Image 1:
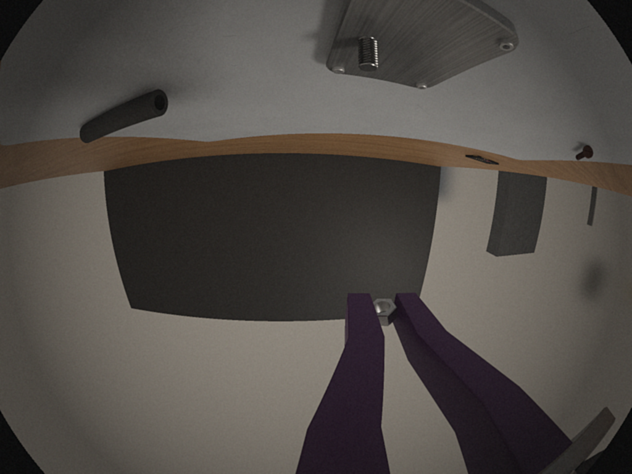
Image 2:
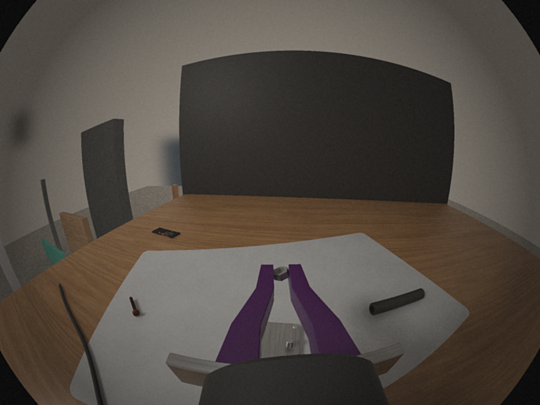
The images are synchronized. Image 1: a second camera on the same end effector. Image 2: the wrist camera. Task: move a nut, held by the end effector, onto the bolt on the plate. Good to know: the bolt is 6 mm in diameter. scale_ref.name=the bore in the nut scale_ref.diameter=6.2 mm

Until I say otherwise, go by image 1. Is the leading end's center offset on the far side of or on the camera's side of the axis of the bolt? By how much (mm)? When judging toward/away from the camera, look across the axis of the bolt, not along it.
3.6 mm to the far side
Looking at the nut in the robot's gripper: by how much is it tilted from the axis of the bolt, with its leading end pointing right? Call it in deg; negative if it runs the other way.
-16
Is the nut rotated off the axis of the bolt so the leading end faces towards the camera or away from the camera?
towards
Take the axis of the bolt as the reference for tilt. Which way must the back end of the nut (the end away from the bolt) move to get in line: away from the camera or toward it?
Toward it
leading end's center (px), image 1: [381, 306]
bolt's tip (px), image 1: [368, 68]
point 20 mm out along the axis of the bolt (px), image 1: [367, 128]
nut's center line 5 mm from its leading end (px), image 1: [383, 316]
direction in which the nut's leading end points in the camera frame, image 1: [-0.28, -0.90, -0.34]
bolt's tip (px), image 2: [290, 340]
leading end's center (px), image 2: [282, 276]
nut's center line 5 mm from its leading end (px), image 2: [279, 270]
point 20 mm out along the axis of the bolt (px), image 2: [291, 328]
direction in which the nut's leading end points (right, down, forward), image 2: [0.30, 0.94, 0.18]
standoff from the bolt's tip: 78.4 mm
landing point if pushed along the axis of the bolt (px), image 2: [278, 340]
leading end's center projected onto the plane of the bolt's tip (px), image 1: [400, 74]
